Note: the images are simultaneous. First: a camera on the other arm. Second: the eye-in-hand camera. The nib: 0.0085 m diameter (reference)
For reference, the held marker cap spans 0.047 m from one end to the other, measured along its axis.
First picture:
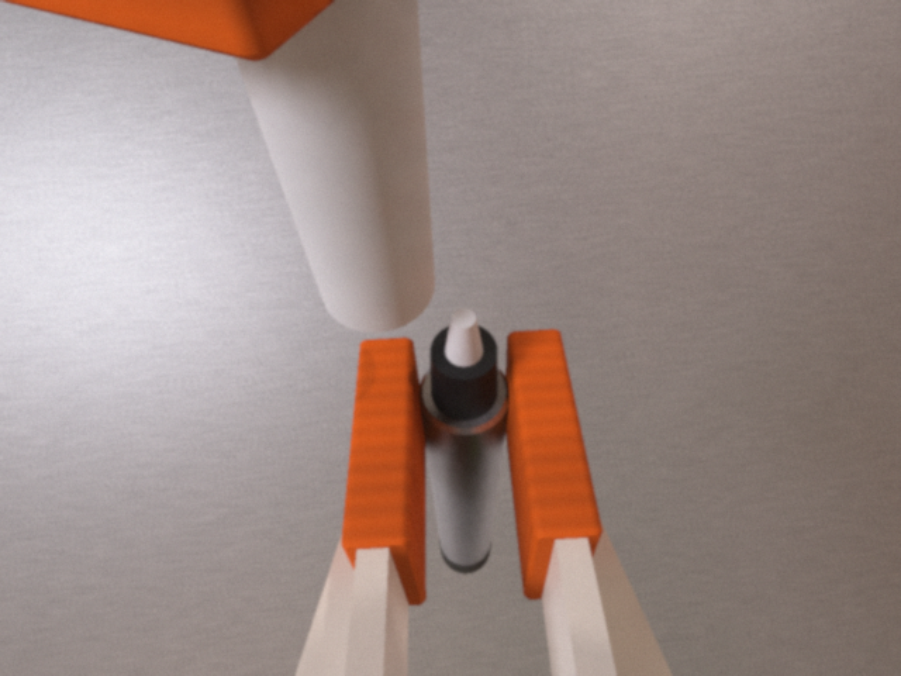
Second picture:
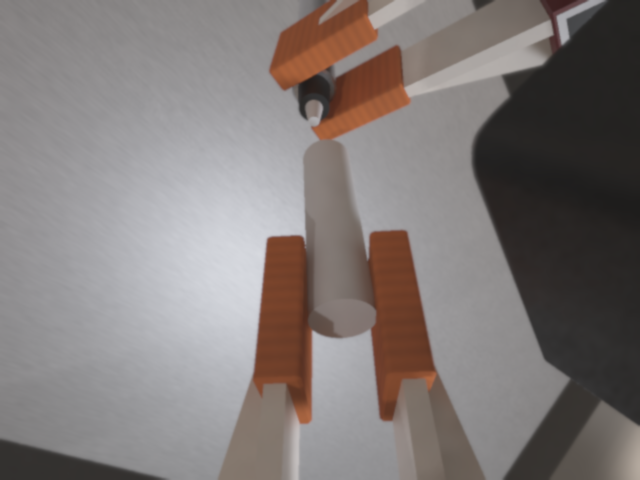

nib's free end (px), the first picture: (463, 318)
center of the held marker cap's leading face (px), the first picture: (378, 286)
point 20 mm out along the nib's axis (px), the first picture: (462, 162)
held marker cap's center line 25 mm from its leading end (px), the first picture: (330, 52)
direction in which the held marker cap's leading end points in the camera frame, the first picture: [0.01, 0.51, 0.86]
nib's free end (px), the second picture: (313, 121)
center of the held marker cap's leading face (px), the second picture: (326, 159)
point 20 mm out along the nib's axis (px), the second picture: (313, 174)
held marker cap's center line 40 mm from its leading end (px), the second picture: (339, 288)
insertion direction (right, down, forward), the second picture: [-0.01, -0.73, 0.68]
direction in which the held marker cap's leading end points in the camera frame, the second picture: [-0.05, -0.71, 0.71]
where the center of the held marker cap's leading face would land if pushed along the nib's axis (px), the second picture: (326, 150)
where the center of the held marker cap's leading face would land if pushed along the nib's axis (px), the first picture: (383, 307)

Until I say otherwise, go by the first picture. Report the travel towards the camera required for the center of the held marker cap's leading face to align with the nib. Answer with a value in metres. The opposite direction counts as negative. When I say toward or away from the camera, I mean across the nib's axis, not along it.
0.002

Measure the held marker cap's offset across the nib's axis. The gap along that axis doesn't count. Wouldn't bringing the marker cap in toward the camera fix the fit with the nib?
Yes

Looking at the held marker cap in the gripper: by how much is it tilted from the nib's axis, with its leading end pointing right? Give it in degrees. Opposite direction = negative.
0

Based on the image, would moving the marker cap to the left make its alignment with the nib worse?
Yes

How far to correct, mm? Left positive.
-8 mm

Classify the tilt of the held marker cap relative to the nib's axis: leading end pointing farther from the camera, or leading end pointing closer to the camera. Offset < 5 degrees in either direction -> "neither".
neither

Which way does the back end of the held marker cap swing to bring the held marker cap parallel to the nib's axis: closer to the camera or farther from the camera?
farther
